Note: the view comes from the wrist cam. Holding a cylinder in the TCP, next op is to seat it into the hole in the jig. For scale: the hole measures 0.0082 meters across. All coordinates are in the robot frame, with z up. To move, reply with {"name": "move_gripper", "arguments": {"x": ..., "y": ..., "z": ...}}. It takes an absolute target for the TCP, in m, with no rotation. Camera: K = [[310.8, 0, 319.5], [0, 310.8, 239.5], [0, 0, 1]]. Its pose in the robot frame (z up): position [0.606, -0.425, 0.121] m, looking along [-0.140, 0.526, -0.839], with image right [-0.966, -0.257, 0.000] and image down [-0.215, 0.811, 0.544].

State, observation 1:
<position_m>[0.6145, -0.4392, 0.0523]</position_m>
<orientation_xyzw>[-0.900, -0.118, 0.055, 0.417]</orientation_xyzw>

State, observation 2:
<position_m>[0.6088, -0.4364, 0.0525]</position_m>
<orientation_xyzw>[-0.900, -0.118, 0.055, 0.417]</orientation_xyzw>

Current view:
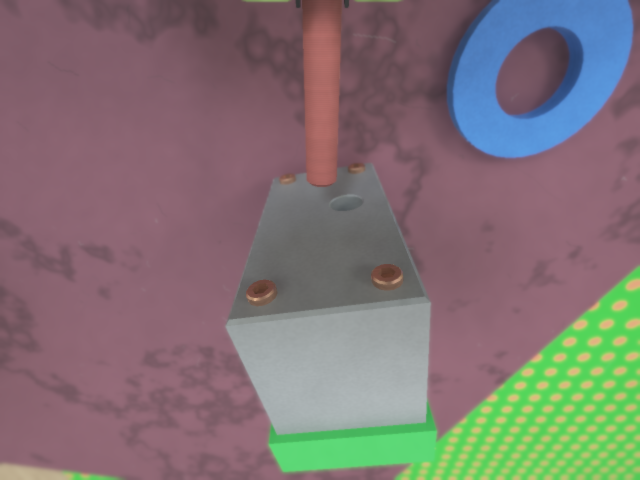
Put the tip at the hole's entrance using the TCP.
{"name": "move_gripper", "arguments": {"x": 0.6010, "y": -0.4313, "z": 0.0485}}
